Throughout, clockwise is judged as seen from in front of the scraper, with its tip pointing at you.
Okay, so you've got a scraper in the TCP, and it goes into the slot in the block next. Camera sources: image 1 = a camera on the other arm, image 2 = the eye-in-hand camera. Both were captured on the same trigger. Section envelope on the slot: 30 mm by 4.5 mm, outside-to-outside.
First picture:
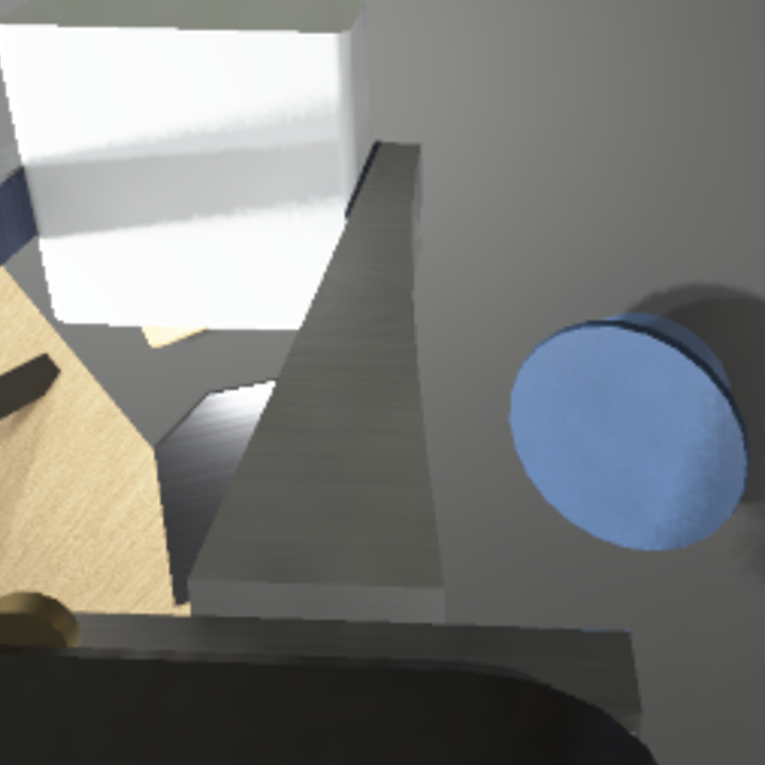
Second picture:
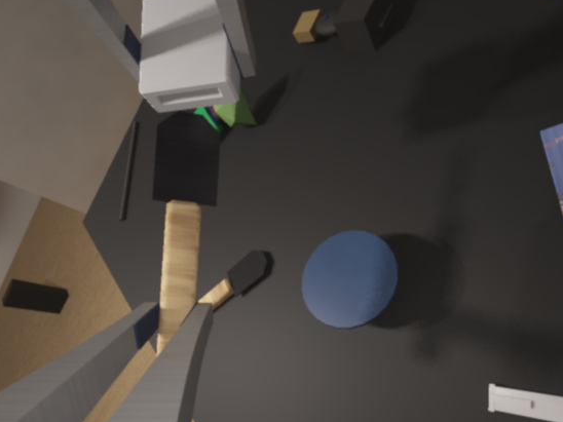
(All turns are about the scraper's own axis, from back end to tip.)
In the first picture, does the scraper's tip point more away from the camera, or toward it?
Toward
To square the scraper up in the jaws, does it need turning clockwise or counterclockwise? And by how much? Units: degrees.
Clockwise, 10.6 deg
